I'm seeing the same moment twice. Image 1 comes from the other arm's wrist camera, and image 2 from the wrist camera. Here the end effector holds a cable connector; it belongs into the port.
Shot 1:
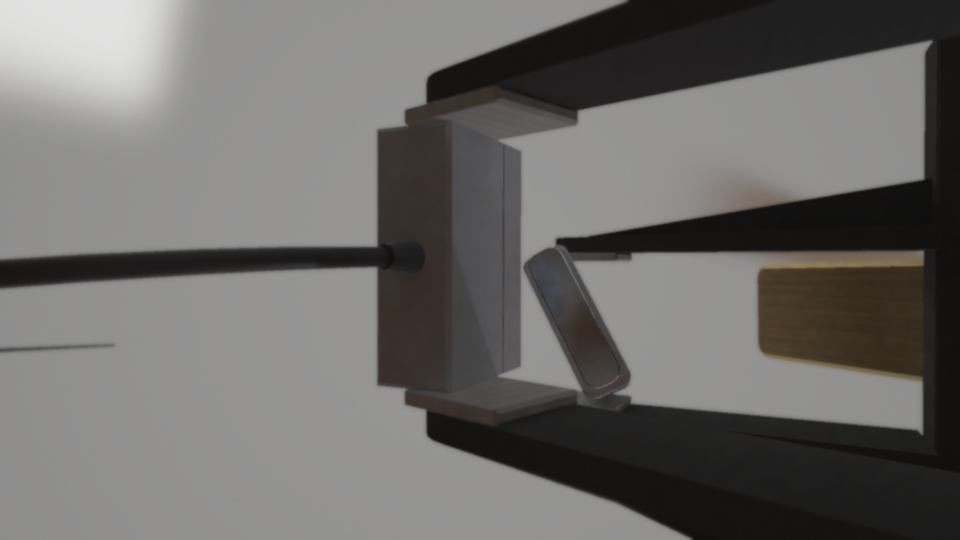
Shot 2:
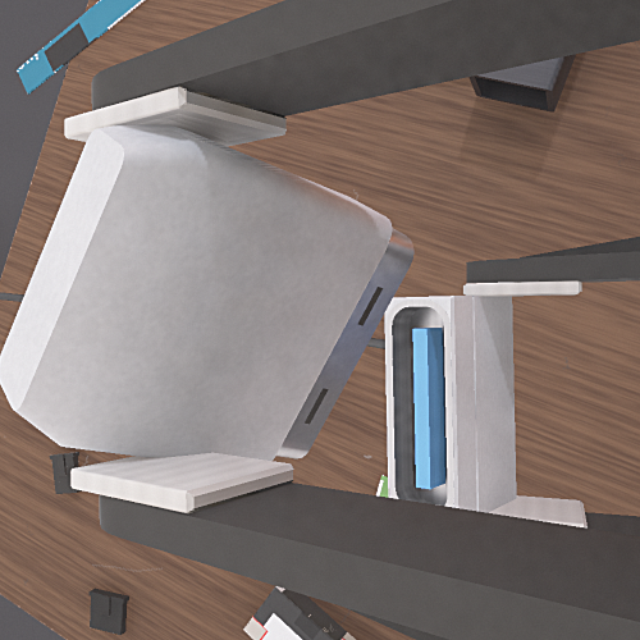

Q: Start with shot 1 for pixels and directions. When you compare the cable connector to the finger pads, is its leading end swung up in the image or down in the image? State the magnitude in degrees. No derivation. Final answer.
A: 13 deg up

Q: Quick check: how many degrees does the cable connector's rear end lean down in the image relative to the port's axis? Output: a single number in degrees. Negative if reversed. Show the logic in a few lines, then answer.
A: Leading end at (572, 314)
30 mm back along its center line: (582, 332)
If it were straight, that would be at (609, 306)
The difference has a component of 23.7 px down in the image
At about 4.03 px/mm, that's 23.7 / 4.03 = 5.9 mm
Its rear end leans asin(5.9 / 30) = 11° that way, so its leading end points up in the image
Final answer: 11

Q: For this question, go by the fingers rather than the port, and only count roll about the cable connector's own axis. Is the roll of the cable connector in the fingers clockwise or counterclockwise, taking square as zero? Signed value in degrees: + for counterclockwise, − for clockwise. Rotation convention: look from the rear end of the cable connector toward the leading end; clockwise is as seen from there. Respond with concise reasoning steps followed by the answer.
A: Across its leading end, its midline runs from (555, 323) to (589, 306)
Square in the fingers, that would run from (553, 314) to (591, 315)
So it's rolled about 28° clockwise
Final answer: -28

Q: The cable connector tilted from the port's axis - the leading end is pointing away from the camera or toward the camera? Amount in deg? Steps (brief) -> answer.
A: Leading end at (572, 314)
30 mm back along its center line: (582, 332)
If it were straight, that would be at (609, 306)
The difference has a component of 27.8 px away from the camera
At about 3.93 px/mm, that's 27.8 / 3.93 = 7.1 mm
Its rear end leans asin(7.1 / 30) = 14° that way, so its leading end points toward the camera
Final answer: 14 deg toward

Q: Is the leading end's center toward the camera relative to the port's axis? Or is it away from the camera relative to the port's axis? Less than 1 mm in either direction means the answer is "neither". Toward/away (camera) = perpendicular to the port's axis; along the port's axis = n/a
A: Toward

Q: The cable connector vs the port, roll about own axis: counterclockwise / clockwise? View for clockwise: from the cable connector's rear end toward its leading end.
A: Clockwise
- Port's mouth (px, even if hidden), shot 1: (489, 259)
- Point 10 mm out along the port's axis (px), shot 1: (513, 259)
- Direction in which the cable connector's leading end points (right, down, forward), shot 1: [-0.22, -0.21, -0.95]
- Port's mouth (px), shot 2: (419, 409)
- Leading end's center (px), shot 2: (340, 345)
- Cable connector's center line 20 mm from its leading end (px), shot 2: (211, 312)
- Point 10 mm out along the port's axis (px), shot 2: (387, 416)
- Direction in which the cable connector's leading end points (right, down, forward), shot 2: [0.82, 0.21, 0.54]
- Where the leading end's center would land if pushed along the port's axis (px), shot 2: (447, 337)
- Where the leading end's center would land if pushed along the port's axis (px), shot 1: (516, 327)

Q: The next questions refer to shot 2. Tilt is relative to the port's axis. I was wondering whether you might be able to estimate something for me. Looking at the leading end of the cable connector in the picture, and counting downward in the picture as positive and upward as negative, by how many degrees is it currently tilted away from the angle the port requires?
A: +15°

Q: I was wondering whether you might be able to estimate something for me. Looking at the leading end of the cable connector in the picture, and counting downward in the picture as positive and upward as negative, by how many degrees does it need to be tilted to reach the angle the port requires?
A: -15°
